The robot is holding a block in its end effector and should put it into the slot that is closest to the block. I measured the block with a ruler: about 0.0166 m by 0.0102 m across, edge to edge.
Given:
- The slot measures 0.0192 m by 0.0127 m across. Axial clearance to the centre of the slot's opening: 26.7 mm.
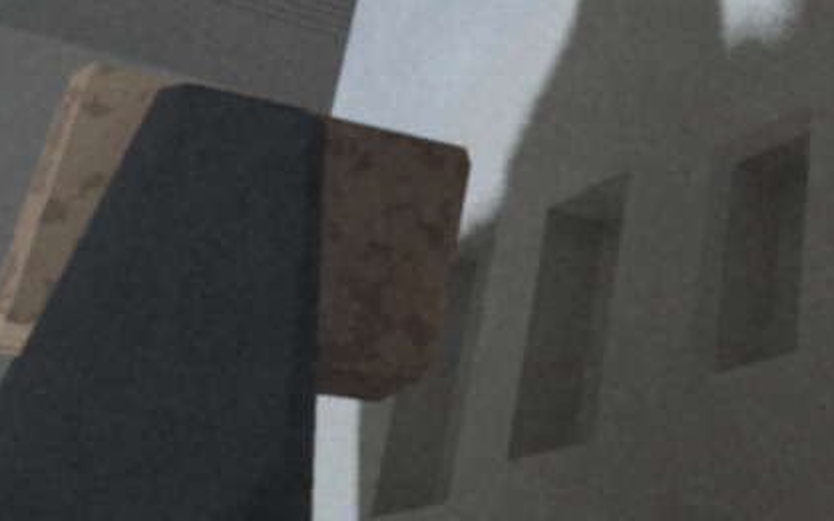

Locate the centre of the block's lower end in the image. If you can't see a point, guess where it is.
(433, 276)
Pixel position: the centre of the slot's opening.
(749, 246)
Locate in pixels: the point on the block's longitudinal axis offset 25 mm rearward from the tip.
(49, 207)
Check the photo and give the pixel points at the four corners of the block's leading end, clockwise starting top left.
(434, 194), (471, 164), (433, 370), (395, 389)
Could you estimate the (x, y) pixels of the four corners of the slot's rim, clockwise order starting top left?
(719, 160), (801, 123), (785, 347), (698, 371)
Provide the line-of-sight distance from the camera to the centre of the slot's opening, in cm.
12.1 cm
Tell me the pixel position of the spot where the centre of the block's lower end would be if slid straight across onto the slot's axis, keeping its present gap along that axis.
(460, 169)
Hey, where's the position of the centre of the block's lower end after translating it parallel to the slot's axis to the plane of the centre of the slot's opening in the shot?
(735, 342)
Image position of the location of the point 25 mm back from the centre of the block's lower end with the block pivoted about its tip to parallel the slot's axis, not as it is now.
(57, 194)
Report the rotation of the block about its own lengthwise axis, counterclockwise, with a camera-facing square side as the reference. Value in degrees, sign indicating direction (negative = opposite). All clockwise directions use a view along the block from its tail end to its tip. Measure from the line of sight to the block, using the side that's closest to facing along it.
+15
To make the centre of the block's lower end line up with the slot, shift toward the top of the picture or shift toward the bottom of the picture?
up
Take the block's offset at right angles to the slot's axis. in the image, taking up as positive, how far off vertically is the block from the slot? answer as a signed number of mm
-7.9 mm
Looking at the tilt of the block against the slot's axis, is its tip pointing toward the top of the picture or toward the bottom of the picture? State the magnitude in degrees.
up, 2 degrees
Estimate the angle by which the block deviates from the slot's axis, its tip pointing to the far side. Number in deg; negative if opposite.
-5
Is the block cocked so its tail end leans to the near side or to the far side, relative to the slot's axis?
far side
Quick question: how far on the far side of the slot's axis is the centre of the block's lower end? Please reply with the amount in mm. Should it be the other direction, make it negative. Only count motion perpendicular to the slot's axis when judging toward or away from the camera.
-1.6
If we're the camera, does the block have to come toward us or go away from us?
away from us
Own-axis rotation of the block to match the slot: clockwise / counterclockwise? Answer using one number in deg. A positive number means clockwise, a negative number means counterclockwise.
0
